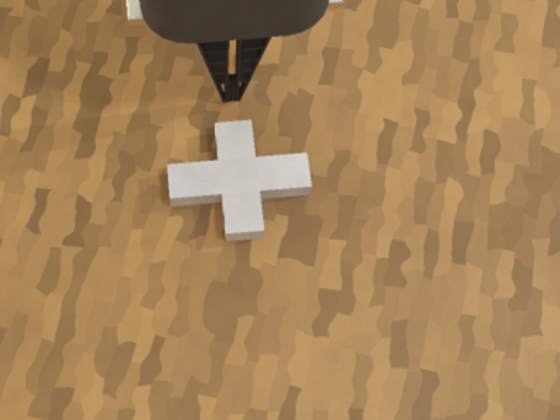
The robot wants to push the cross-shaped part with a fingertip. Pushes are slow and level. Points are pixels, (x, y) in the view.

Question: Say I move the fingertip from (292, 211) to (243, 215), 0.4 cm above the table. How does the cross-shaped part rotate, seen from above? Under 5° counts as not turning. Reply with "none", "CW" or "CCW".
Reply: CW

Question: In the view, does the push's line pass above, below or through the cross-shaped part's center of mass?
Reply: Below it

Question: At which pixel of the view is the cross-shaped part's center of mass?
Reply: (238, 179)
